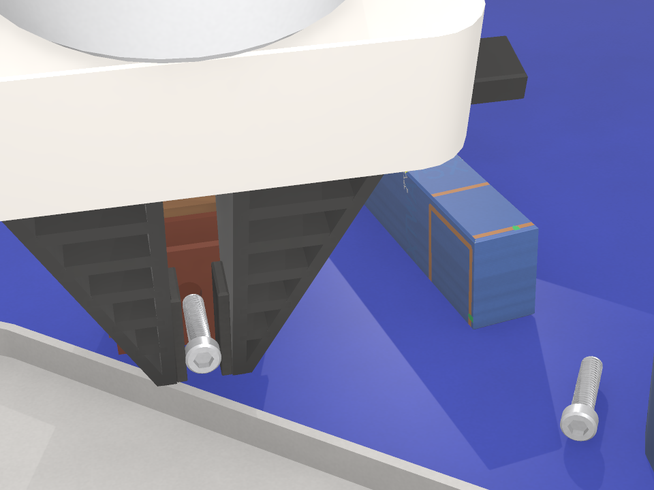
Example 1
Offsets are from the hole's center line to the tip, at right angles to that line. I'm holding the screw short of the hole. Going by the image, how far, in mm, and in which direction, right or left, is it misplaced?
1 mm, right
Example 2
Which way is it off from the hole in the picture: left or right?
Right
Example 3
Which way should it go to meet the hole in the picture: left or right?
Left
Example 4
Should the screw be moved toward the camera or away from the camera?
toward the camera
